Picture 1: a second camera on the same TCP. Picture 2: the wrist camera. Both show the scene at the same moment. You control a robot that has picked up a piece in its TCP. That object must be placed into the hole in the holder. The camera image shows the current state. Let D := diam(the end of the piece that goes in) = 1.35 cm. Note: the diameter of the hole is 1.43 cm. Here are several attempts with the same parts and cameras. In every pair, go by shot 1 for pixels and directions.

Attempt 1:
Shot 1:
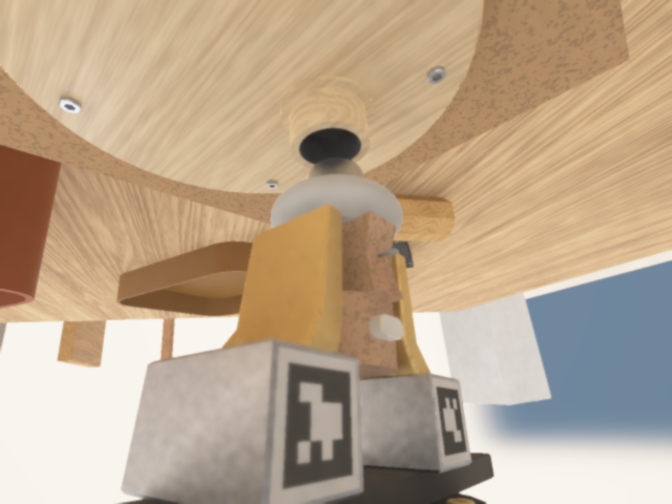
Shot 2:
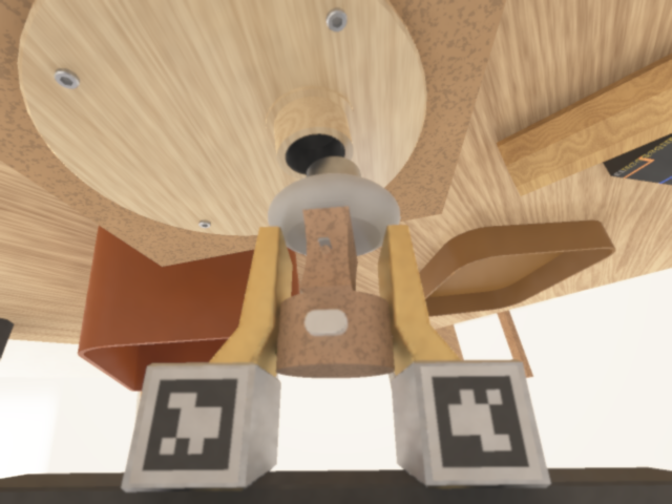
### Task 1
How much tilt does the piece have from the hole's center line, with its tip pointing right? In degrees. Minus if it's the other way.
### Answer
+4
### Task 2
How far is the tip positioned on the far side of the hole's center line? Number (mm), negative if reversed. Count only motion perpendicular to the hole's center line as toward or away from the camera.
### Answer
+4.1
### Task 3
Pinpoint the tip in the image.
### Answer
(336, 174)
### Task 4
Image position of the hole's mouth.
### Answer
(330, 148)

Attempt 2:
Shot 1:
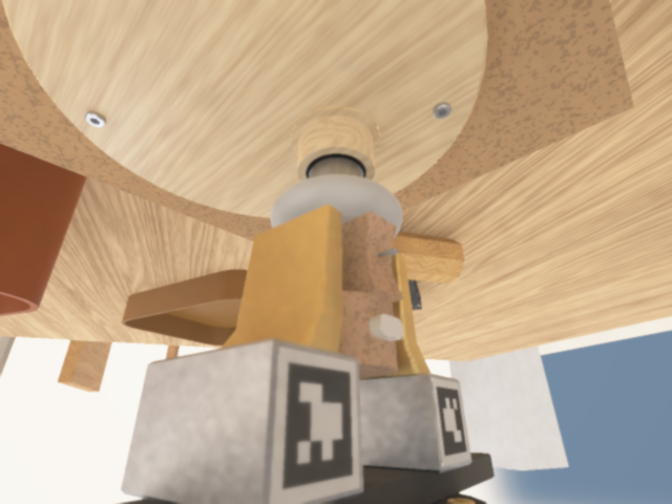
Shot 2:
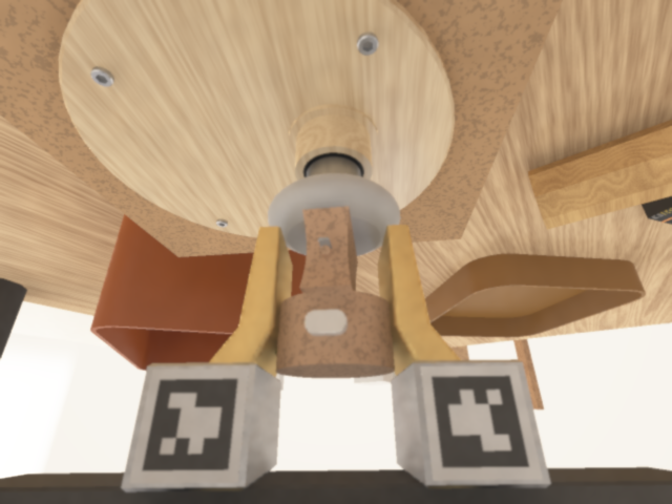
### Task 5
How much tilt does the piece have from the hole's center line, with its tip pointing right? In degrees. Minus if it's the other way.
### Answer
0
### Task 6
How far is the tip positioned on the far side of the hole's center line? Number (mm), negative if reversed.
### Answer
0.0
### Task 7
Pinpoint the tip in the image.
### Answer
(336, 174)
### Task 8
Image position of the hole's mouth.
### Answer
(336, 174)

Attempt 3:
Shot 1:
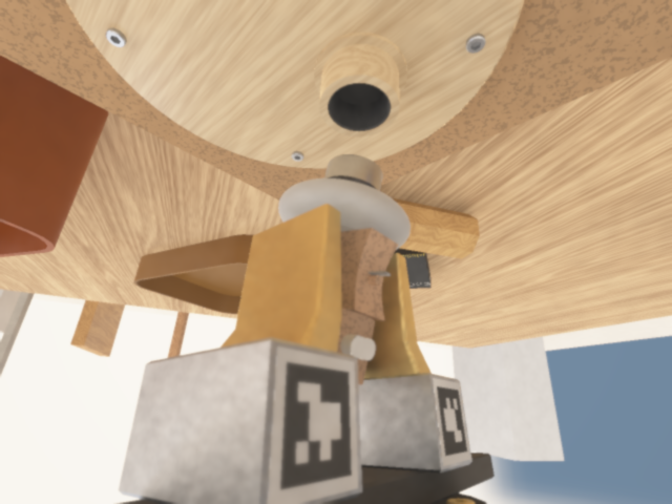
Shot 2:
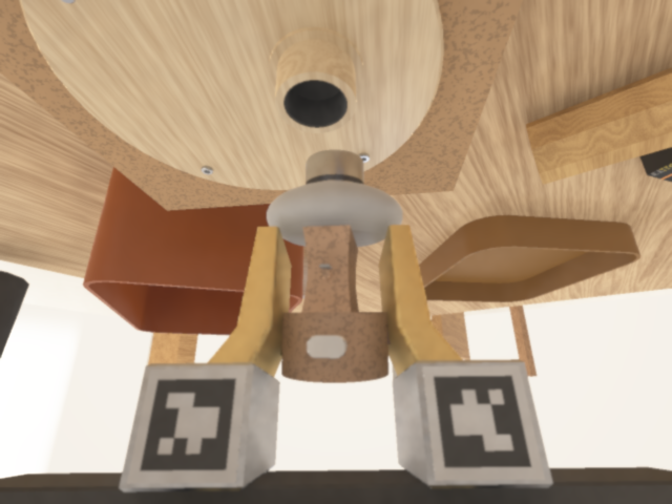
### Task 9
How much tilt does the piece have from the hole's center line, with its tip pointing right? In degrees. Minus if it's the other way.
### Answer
+10
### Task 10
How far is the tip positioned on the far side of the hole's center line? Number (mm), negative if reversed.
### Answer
+5.6
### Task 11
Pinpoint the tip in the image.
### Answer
(355, 169)
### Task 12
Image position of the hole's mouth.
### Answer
(359, 109)

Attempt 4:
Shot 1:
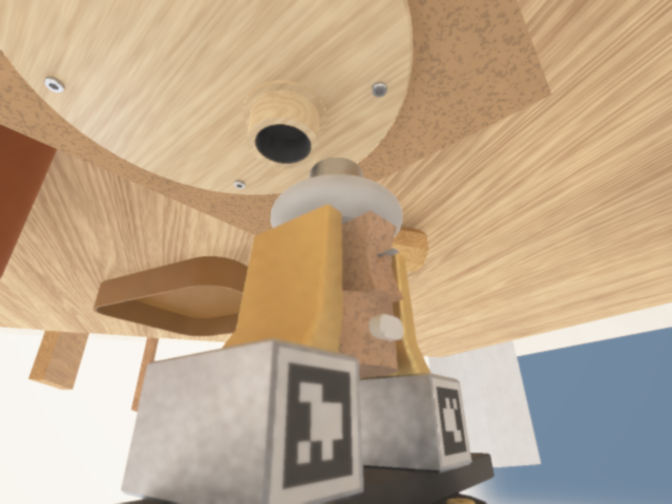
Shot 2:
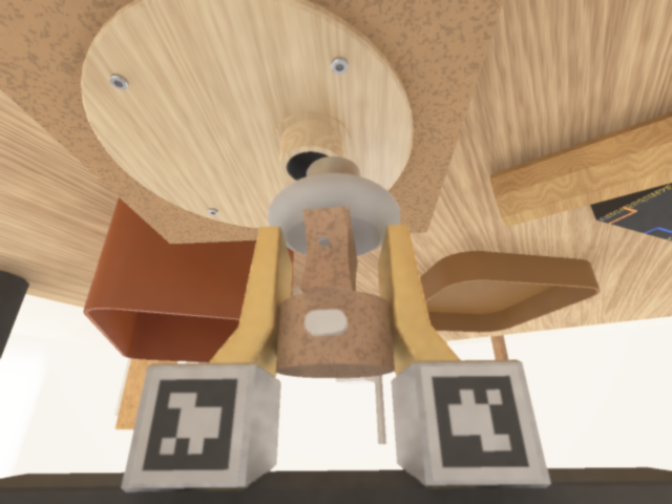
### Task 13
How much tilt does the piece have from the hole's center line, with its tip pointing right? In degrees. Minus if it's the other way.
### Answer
0
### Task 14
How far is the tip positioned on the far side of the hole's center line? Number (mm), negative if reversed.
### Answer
-3.8
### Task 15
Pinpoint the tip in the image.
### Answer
(336, 174)
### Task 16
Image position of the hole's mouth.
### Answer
(283, 145)
